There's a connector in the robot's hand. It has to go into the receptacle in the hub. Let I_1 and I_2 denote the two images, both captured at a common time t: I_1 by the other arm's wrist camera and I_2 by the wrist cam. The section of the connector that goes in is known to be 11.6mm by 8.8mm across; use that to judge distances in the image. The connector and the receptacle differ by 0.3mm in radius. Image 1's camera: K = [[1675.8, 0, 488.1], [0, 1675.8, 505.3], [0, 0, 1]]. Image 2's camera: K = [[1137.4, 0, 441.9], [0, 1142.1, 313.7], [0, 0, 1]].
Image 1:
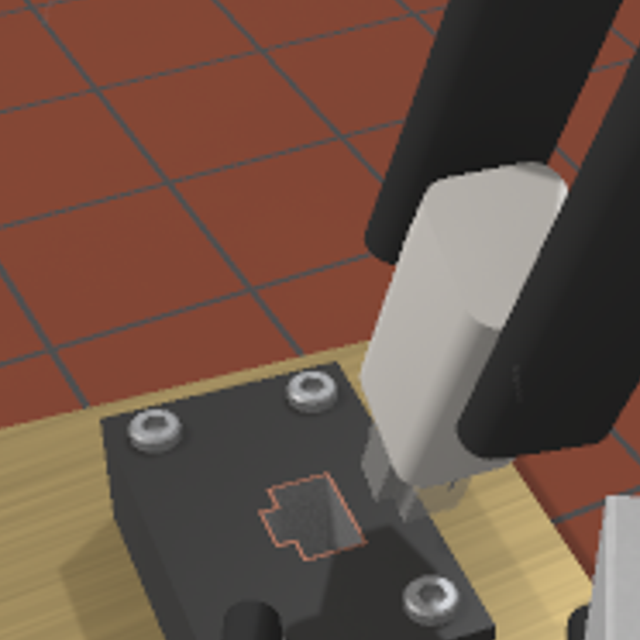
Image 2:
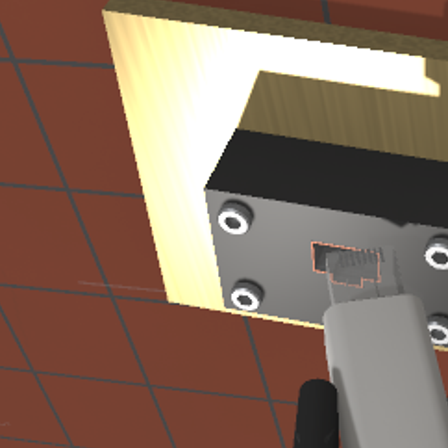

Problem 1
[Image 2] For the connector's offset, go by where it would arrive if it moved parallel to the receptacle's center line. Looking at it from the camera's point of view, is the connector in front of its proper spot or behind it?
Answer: front
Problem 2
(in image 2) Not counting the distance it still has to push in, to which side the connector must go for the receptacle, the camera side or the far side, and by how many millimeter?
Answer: To the far side, 11 mm.
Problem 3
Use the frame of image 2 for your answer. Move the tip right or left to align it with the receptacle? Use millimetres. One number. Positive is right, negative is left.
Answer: -2
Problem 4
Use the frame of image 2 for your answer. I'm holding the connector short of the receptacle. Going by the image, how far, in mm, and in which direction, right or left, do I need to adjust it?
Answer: 2 mm, left
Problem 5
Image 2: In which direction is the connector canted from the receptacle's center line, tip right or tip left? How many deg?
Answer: left, 22 degrees
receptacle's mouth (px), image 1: (316, 516)
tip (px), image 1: (412, 471)
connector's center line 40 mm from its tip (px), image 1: (492, 295)
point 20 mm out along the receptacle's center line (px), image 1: (314, 388)
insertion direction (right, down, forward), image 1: [-0.06, 0.71, 0.70]
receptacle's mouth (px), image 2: (345, 262)
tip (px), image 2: (359, 261)
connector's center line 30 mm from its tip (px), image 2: (388, 397)
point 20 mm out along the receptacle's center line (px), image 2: (315, 342)
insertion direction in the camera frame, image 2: [0.21, -0.72, 0.66]
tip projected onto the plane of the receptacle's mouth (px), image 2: (372, 227)
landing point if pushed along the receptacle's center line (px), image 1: (410, 523)
